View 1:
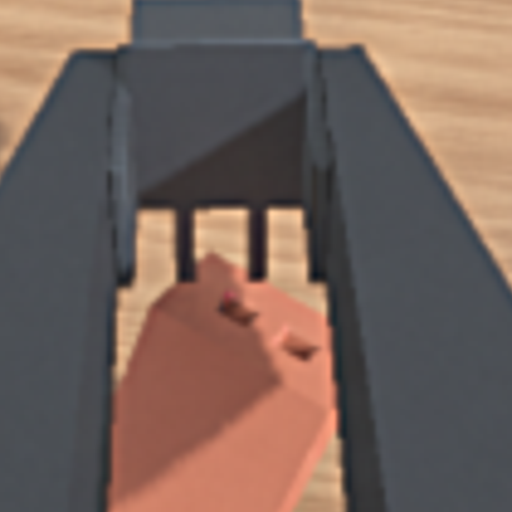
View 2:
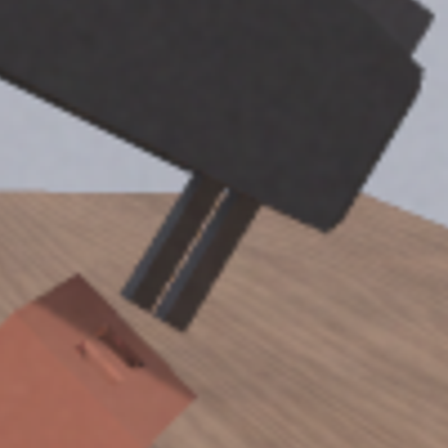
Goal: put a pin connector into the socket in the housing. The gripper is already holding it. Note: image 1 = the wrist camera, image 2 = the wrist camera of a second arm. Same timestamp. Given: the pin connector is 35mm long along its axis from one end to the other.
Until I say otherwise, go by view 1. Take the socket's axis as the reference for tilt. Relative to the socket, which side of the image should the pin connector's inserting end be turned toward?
Left
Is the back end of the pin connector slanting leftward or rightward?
It slants leftward.
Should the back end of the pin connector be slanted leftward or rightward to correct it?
It should be slanted rightward.
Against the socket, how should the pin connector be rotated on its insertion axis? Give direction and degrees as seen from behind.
Clockwise 29°
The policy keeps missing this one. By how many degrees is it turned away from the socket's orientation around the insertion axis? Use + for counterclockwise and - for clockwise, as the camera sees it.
29°
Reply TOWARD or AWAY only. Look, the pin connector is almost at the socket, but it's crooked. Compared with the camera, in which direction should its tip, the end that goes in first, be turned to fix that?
TOWARD
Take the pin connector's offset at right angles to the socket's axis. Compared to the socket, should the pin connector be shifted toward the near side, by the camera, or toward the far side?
Toward the near side, 1.2 mm.
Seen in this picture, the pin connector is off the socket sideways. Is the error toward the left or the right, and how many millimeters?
Toward the left, 7.1 mm
